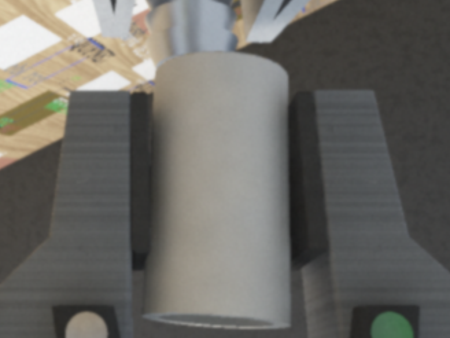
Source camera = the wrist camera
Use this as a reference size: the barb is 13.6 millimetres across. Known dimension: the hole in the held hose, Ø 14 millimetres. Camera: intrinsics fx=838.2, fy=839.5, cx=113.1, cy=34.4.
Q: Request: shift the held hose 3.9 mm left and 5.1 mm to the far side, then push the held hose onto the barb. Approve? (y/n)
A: No. Tilt the held hose's rear end 4 deg right, pivoting on its leading end. Then make that move, and push it straight on.
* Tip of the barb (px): (192, 67)
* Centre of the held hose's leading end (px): (220, 75)
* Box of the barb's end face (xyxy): [155, 53, 229, 79]
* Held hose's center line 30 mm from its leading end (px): (215, 306)
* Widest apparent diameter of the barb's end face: 74 px
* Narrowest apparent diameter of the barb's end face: 26 px
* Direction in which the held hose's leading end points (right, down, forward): [0.07, -0.92, 0.39]
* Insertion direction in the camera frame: [0.00, -0.92, 0.39]
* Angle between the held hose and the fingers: 4 deg
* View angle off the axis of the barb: 69 deg
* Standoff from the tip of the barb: 3.3 mm
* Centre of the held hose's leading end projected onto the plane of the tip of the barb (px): (219, 52)
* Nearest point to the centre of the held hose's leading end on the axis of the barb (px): (193, 88)
